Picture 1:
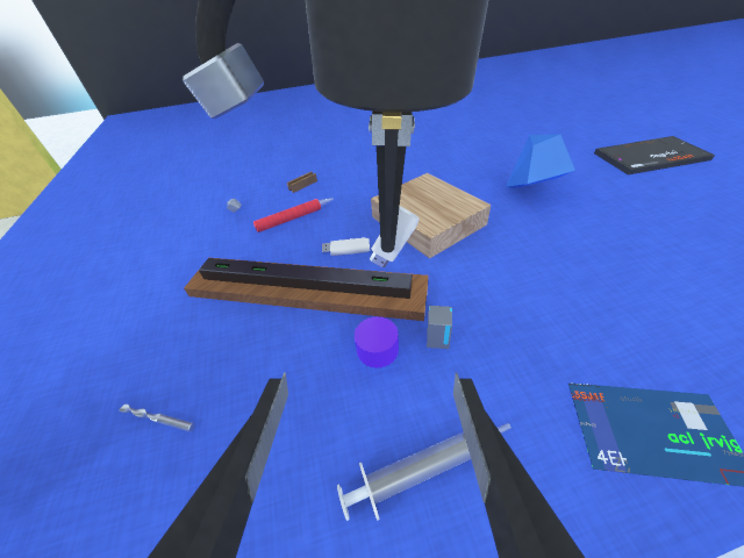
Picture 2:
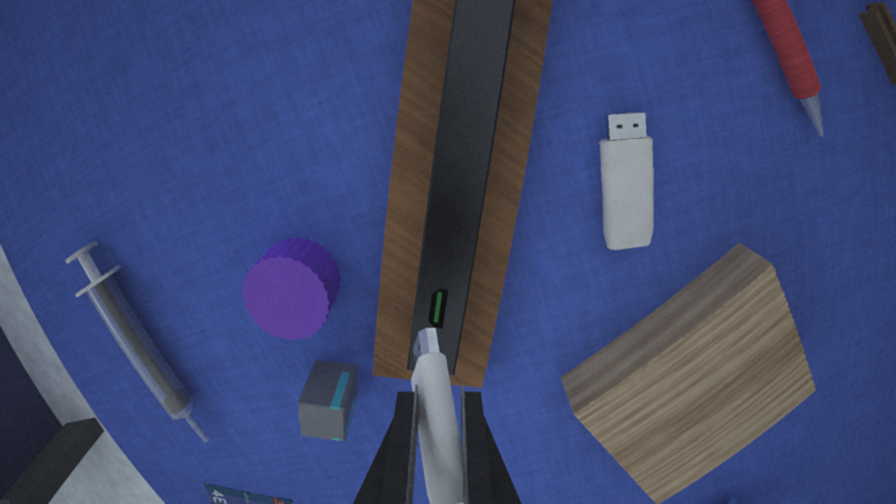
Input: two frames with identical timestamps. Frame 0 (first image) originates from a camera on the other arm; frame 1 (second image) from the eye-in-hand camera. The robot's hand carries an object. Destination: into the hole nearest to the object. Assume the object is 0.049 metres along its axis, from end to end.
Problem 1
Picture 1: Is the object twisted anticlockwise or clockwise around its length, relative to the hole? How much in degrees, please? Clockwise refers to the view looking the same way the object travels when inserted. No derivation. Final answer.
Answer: clockwise, 2°
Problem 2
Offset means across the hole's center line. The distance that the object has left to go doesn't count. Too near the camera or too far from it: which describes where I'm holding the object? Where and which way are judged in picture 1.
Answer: Too near the camera.
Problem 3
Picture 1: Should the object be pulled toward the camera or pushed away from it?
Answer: pushed
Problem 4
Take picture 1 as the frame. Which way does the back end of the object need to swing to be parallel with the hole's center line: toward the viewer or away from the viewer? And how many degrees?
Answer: toward, 7°
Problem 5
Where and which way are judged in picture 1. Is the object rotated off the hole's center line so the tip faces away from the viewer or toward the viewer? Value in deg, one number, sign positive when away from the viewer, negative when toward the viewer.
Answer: -7
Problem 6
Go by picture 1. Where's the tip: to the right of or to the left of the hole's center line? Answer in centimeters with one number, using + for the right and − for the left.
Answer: -0.12
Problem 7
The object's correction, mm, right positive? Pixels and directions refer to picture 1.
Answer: 1.2 mm
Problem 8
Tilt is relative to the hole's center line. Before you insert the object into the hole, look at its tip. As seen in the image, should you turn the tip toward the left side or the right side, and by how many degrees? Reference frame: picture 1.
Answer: The right side, 32 degrees
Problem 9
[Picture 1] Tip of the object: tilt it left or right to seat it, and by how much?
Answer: Right by 32°
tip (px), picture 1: x=377, y=263
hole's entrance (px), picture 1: x=379, y=278
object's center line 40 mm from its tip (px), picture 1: x=402, y=223
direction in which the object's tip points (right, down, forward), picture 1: [-0.47, 0.72, 0.52]
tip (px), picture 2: x=423, y=339
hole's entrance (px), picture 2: x=437, y=308
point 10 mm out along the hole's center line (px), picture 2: x=437, y=323
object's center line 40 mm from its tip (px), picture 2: x=444, y=474
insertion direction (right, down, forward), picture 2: [0.00, -0.35, 0.94]
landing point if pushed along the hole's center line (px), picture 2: x=425, y=306
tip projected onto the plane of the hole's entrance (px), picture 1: x=378, y=282
